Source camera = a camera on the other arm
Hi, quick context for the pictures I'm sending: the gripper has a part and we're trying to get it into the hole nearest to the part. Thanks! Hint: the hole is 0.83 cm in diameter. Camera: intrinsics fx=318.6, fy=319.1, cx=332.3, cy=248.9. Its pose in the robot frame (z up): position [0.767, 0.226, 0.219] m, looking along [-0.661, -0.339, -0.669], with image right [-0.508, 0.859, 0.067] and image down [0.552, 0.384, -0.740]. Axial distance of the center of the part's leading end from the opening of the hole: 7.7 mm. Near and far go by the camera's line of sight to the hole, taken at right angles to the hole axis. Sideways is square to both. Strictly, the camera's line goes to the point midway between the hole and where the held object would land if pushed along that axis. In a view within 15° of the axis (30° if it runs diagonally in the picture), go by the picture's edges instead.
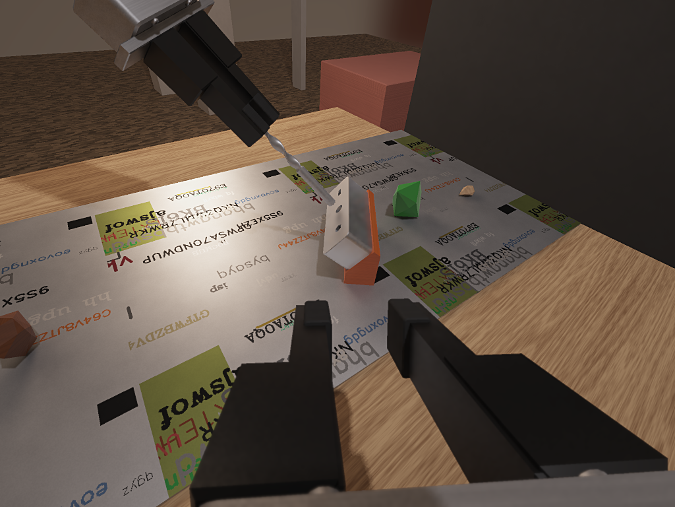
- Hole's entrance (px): [338, 208]
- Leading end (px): [332, 203]
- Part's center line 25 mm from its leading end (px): [313, 183]
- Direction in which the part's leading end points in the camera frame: [0.64, 0.61, 0.46]
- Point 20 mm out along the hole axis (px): [321, 195]
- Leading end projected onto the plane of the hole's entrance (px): [339, 208]
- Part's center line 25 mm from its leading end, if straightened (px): [310, 186]
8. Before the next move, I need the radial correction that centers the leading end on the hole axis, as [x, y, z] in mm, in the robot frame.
[0.1, -0.2, -0.3]
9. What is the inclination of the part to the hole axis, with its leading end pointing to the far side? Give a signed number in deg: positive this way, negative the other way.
+1
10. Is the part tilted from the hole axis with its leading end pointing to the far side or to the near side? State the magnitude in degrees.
1° to the far side
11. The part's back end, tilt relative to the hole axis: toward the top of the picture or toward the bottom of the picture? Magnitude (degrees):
9° up
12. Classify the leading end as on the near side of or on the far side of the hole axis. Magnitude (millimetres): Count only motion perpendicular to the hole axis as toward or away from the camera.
Hard to tell from this view: probably between 2 mm to the near side and 8 mm to the far side. I'd look again from closer, or from another side.
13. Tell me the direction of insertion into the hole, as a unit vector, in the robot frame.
[-0.38, 0.70, -0.61]
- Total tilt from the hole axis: 9°
